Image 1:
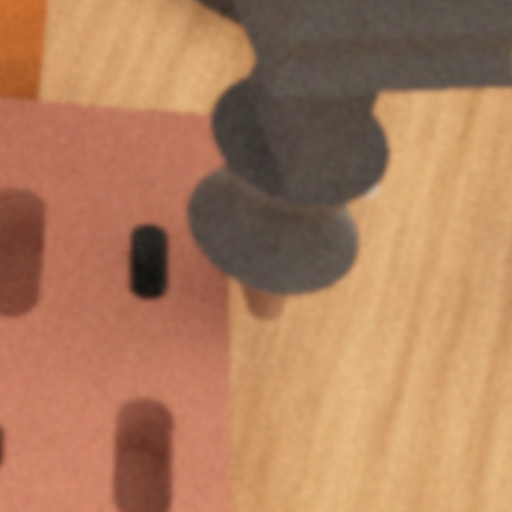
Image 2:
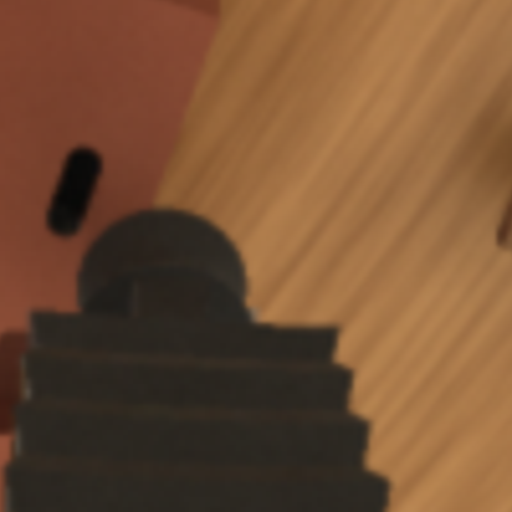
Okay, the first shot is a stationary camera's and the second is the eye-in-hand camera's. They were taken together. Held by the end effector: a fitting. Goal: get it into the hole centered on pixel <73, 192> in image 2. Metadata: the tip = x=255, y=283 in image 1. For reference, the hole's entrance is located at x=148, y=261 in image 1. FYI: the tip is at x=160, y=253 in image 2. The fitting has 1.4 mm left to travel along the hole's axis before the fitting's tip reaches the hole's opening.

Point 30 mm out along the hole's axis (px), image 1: x=177, y=71
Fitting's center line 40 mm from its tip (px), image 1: x=334, y=23
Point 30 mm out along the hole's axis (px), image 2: x=38, y=306
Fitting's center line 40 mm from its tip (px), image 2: x=168, y=442
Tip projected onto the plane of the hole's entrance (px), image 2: x=160, y=248
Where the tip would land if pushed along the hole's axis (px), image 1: x=254, y=291
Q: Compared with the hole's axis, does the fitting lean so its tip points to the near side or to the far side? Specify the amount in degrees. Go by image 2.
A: 0 deg
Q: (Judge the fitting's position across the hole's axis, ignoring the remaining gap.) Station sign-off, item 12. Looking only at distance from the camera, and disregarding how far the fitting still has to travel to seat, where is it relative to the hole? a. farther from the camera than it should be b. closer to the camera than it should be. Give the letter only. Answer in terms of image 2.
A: a
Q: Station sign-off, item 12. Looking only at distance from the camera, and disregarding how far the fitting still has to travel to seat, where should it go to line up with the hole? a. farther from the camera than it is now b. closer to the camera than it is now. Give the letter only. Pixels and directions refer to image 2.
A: b
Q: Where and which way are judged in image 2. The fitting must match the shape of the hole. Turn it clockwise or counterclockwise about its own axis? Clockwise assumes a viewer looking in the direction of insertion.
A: Clockwise
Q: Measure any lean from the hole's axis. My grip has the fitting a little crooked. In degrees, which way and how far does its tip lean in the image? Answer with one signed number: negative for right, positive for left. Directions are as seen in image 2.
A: 4°
